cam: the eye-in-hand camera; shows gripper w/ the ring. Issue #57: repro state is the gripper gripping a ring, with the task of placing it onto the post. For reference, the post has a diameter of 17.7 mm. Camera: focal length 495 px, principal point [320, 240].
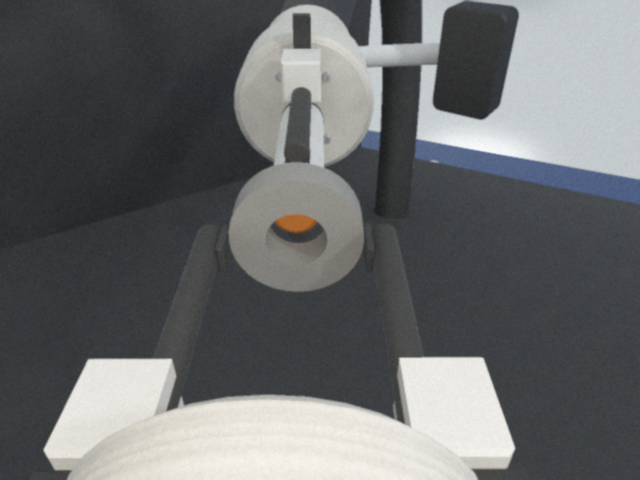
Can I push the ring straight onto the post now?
Yes. It's lined up and straight, so guide it straight on.
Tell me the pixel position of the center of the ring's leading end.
[297, 219]
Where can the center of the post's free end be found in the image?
[295, 215]
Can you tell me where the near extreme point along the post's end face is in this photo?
[296, 198]
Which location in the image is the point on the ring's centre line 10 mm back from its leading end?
[296, 235]
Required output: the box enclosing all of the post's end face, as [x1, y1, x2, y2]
[276, 198, 314, 231]
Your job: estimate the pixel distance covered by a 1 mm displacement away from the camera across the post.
2.4
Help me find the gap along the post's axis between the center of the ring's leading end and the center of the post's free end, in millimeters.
2 mm
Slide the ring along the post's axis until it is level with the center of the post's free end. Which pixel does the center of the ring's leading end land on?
[298, 216]
